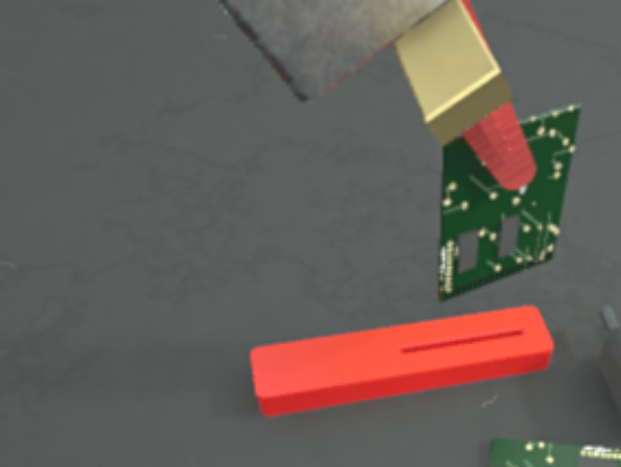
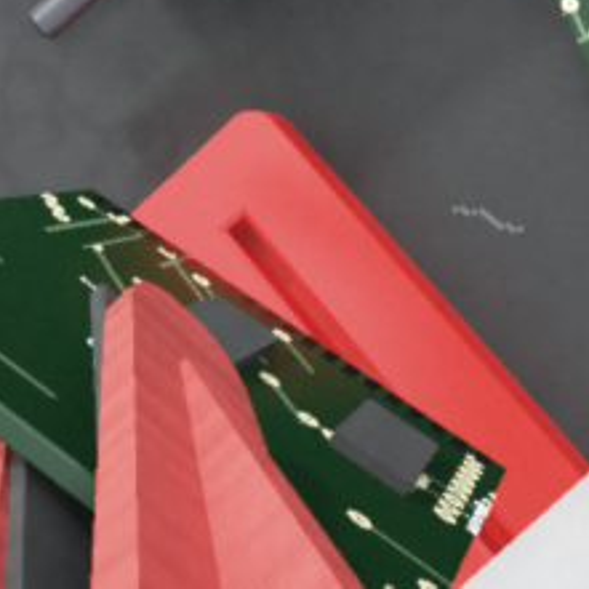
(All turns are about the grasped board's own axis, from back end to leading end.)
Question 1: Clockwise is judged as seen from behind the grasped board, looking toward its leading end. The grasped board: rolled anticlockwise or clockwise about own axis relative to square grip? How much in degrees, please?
Anticlockwise, 17.7°
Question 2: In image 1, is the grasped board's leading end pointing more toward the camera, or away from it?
Away
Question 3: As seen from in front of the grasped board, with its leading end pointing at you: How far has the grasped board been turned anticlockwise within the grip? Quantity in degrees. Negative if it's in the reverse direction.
-17.7
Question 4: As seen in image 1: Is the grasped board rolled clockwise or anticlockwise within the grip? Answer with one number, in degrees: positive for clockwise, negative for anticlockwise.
-17.7
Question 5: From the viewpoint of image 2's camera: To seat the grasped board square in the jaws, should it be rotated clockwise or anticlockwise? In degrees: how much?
Clockwise, 17.7°
